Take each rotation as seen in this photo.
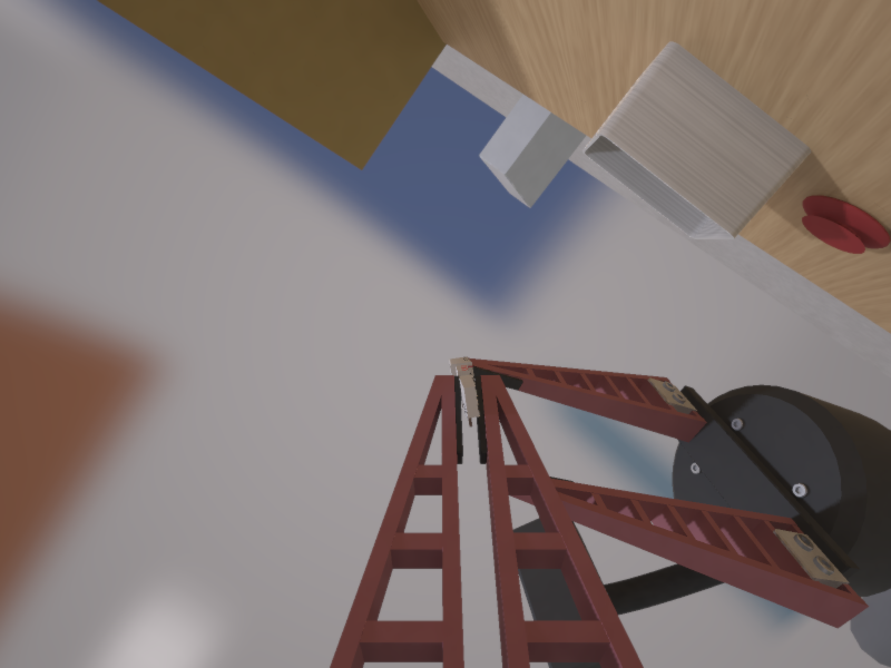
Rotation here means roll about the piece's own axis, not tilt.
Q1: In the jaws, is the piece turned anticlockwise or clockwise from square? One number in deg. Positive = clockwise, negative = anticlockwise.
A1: -8
